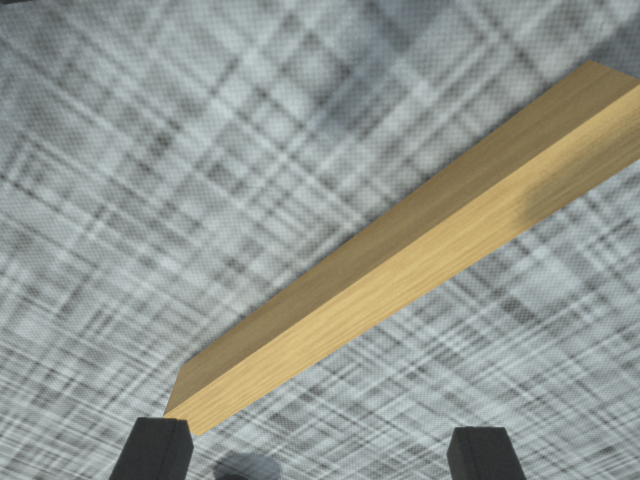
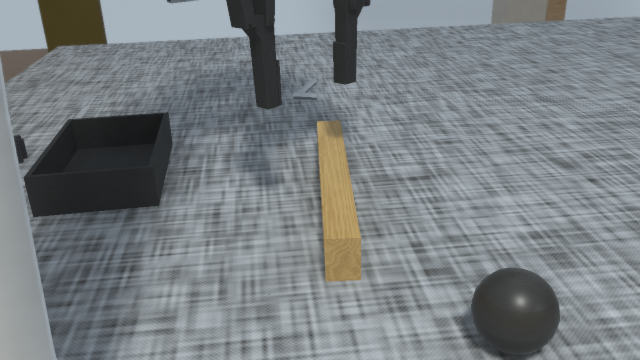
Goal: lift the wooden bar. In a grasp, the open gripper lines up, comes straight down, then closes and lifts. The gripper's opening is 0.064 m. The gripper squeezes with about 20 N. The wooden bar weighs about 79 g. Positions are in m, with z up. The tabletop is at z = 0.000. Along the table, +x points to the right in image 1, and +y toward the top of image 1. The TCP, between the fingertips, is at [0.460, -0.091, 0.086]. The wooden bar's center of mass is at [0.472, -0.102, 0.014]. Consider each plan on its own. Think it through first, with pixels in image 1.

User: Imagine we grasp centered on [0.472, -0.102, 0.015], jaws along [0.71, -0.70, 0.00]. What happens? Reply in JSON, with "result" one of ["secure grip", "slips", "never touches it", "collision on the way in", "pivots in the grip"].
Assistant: Open fingertips: [295, 238] and [405, 328]
Their height above the table: 0.015 m
Way in: clear.
The fingers overlap it by 0.014 m from their tips.
Width at the pads: 0.020 m
Once gripped, the pads press on it head-on.
Weight: about 79 g
Center of mass: [354, 286], 0.001 m horizontally from the middle of where it's gripped
The pads can hold that.
Answer: {"result": "secure grip"}

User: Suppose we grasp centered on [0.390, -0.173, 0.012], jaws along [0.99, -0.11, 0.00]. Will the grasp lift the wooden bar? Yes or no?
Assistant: Open fingertips: [119, 385] and [248, 396]
Their height above the table: 0.012 m
Way in: clear.
The fingers overlap it by 0.017 m from their tips.
They meet a corner or a slope.
That's too steep for friction to hold.
Answer: No

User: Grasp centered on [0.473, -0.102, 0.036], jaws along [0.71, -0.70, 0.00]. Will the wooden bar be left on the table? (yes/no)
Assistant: Open fingertips: [294, 275] and [416, 369]
Their height above the table: 0.036 m
Way in: clear.
Between the pads: nothing. They close 0.007 m short of it.
Answer: yes
